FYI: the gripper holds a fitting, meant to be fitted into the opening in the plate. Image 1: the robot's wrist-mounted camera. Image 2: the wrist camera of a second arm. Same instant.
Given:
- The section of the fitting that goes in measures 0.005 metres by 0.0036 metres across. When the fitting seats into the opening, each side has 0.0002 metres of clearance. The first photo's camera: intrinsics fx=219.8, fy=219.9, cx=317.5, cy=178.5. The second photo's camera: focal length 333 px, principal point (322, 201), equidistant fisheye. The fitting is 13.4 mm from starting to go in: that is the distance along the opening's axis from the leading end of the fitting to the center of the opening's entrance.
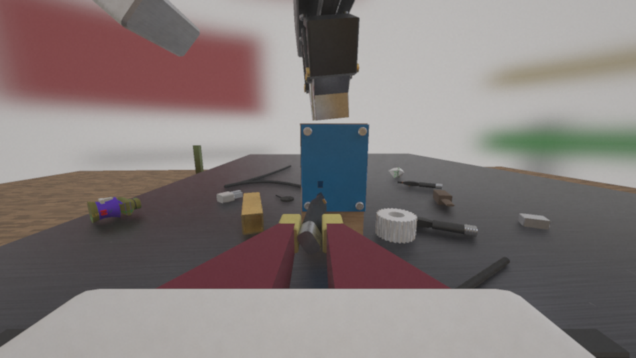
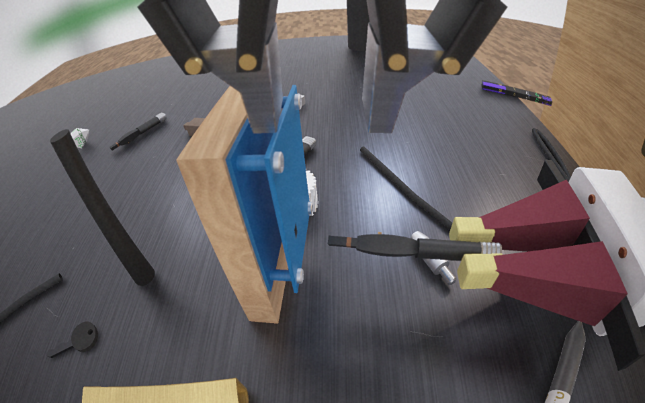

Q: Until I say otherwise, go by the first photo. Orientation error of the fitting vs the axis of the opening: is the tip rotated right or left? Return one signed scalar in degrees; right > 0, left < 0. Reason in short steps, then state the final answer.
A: Tip at (320, 195)
50 mm back along its center line: (314, 221)
If it were straight, that would be at (322, 220)
The difference has a component of 7.9 px left
At about 1.82 px/mm, that's 7.9 / 1.82 = 4.3 mm
Its rear end leans asin(4.3 / 50) = 5° that way, so its tip points right
Final answer: 5

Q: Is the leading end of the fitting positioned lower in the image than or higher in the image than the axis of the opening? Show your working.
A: Tip at (320, 195), opening at (320, 184)
Gap along the axis ≈ 13.4 mm
Pushed straight in, it lands at (320, 191)
Its miss has a component of 7.0 px down in the image
Scale that way ≈ 1.18 px/mm
Offset = 7.0 / 1.18 = 5.9 mm
Final answer: lower
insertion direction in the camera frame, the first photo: [0.00, -0.20, 0.98]
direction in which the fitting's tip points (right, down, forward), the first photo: [0.09, -0.21, 0.97]
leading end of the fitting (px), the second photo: (328, 240)
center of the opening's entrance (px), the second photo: (295, 231)
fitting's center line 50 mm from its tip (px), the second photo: (445, 250)
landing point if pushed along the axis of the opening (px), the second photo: (297, 239)

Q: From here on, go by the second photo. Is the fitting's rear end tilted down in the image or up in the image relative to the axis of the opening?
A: down

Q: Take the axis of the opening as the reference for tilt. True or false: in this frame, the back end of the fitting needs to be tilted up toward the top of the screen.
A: True
